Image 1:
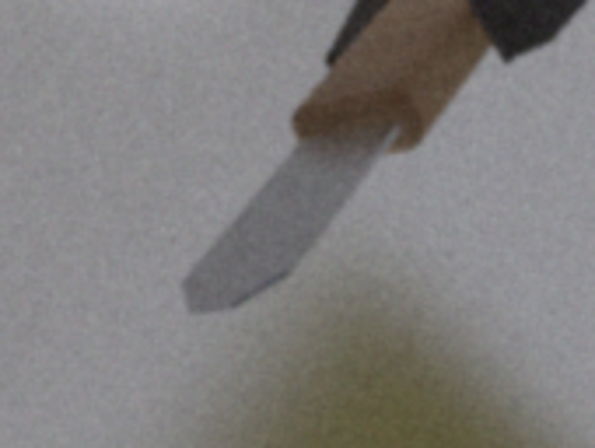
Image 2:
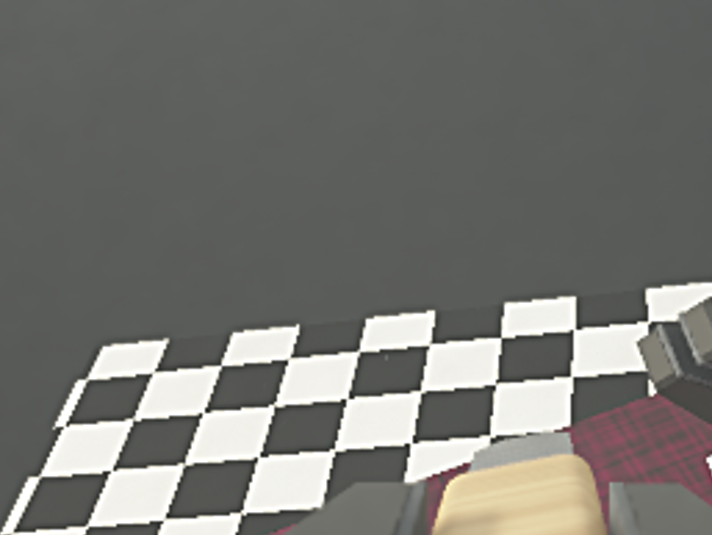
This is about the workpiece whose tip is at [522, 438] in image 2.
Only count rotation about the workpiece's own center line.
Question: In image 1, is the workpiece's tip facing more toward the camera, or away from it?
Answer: Toward

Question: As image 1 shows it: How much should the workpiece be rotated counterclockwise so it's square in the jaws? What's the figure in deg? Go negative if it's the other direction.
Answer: 11.7

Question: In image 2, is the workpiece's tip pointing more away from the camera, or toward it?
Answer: Away
